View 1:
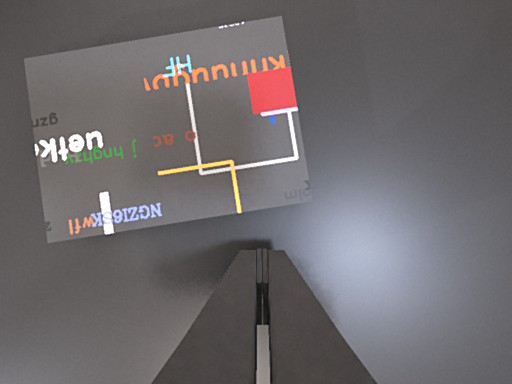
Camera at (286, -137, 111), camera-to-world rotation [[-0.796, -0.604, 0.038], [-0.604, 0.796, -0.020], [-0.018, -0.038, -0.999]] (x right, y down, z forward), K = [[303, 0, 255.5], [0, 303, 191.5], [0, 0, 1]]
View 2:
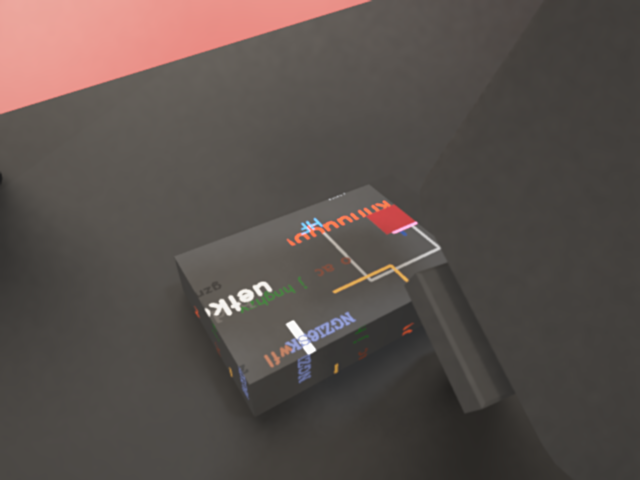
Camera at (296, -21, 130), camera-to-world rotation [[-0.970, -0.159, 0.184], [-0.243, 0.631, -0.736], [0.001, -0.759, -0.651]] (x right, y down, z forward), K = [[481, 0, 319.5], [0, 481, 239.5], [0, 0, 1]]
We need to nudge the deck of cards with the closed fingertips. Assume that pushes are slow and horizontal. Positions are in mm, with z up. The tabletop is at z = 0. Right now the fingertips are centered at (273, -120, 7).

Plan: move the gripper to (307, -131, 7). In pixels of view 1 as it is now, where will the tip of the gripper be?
(202, 181)

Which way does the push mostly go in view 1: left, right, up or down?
up

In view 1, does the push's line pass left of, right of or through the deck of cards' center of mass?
Through it

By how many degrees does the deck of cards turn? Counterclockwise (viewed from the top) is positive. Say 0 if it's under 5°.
0

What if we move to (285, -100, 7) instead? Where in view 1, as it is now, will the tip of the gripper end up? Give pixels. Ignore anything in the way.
(197, 291)

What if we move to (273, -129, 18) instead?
(280, 252)
